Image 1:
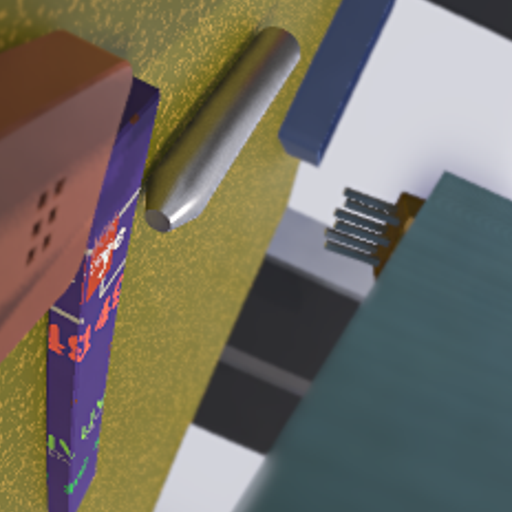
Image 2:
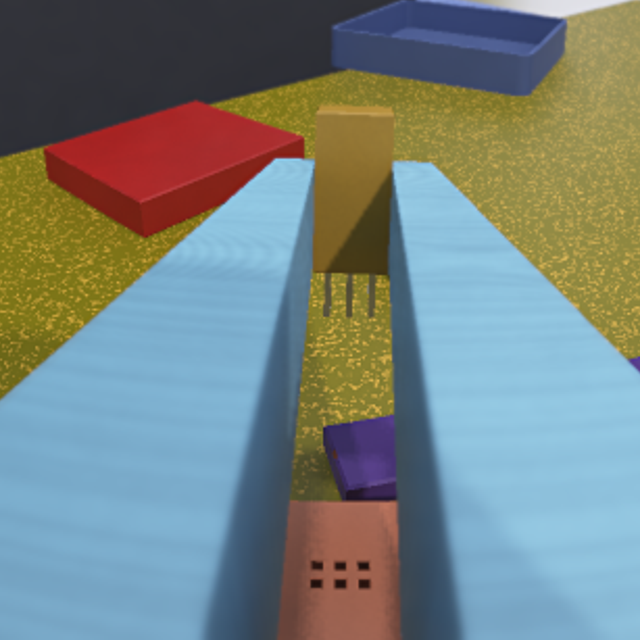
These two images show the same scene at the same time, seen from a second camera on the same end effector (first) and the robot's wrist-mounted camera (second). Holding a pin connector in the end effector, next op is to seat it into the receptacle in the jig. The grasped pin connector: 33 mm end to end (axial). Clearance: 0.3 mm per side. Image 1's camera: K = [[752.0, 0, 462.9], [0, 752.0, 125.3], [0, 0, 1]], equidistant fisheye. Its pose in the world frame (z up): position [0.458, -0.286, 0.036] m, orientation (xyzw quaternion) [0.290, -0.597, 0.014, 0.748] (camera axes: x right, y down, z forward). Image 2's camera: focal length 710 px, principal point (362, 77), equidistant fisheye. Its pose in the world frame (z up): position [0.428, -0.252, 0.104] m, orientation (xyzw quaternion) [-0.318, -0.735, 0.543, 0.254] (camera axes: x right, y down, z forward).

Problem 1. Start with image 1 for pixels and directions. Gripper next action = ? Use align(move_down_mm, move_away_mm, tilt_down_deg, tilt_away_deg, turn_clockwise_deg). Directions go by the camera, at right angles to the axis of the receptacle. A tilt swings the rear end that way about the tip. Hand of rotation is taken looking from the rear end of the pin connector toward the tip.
align(15.6, -27.9, 5, -10, -2)

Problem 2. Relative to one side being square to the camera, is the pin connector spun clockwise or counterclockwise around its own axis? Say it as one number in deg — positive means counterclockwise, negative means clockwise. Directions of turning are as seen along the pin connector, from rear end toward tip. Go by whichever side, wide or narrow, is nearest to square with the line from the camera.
26

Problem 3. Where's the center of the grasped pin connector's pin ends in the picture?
(334, 217)

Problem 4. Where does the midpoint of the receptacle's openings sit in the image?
(45, 221)

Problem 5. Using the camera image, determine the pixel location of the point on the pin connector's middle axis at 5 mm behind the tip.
(367, 229)

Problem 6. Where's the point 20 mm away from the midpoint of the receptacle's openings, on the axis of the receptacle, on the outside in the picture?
(214, 307)

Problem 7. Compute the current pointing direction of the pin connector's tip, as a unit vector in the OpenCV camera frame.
[-0.88, -0.36, -0.31]

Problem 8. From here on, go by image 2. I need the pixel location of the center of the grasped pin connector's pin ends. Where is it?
(349, 311)

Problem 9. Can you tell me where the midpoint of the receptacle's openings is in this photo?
(340, 574)

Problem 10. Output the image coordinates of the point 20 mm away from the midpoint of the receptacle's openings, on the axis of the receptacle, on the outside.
(341, 494)

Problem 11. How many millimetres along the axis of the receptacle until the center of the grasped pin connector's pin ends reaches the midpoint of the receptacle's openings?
27.9 mm

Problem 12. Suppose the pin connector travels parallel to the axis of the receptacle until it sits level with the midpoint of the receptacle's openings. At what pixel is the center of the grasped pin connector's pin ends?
(346, 432)

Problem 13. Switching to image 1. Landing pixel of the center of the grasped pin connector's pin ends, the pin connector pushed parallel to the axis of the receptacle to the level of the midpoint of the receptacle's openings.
(156, 133)

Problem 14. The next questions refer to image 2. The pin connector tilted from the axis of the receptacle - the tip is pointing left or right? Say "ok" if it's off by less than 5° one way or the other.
ok
